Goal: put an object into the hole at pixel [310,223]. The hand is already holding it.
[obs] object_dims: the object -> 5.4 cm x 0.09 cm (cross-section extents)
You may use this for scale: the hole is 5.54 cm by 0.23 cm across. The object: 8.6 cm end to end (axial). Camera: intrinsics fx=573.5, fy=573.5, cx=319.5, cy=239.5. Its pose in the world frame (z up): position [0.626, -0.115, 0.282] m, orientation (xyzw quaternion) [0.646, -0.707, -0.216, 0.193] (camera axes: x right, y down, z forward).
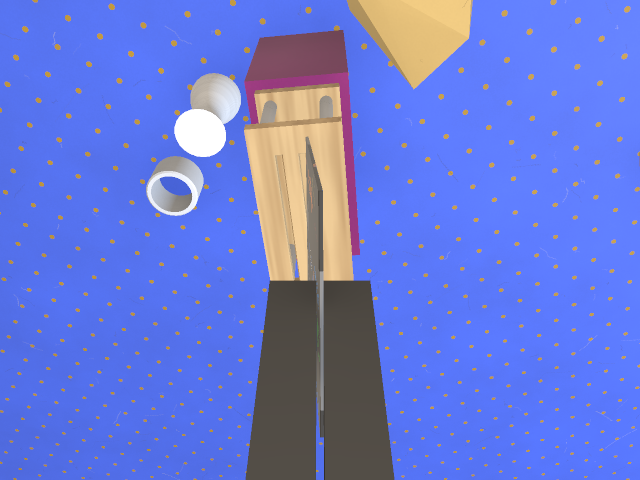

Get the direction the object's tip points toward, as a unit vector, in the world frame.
[-0.28, 0.08, -0.96]

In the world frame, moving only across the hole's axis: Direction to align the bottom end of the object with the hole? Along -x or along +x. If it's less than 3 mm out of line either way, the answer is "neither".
-x

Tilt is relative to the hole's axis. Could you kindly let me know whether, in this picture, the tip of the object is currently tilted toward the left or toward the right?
The tip is tilted toward the left.

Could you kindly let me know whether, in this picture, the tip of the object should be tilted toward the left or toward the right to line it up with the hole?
The tip should be tilted toward the right.

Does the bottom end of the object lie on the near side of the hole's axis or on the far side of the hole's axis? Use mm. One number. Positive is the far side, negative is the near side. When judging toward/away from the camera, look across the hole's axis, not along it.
-8.8

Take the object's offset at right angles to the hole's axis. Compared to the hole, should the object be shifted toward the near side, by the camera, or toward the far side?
Toward the far side, 8.8 mm.

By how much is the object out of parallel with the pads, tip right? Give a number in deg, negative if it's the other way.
-3

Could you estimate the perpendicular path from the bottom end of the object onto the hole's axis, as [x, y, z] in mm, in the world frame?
[-8.8, 0.4, 0.0]

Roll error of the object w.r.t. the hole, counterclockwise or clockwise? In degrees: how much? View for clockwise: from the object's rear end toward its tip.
Clockwise, 5°

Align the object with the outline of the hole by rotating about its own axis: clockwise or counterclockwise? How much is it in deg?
Counterclockwise, 5°

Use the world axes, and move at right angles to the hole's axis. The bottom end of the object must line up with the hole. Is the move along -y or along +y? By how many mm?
+y, 0.4 mm

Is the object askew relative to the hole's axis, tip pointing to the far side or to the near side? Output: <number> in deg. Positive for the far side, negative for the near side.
+17

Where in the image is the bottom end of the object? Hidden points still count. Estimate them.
(308, 215)

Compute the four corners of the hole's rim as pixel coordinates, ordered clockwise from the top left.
(298, 154), (305, 154), (320, 282), (314, 282)

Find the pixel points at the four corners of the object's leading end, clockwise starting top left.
(305, 140), (308, 140), (310, 285), (307, 285)

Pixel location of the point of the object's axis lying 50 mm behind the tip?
(314, 263)

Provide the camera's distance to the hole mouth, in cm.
21.0 cm

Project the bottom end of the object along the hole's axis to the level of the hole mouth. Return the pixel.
(308, 202)

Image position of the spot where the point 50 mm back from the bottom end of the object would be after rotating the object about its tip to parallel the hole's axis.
(303, 311)

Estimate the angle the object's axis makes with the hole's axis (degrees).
17°
